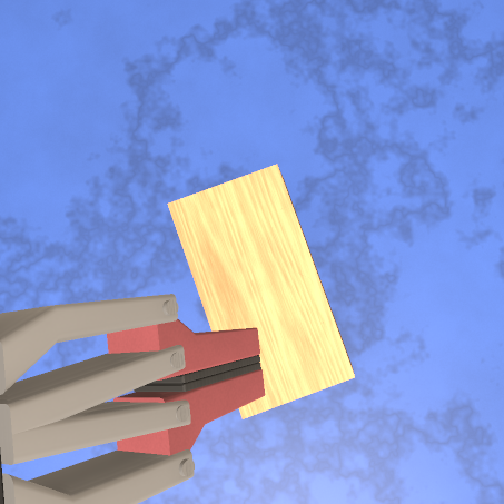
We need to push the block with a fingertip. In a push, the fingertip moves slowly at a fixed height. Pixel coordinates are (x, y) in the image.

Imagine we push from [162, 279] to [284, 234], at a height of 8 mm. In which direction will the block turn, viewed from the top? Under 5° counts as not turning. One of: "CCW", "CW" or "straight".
CW
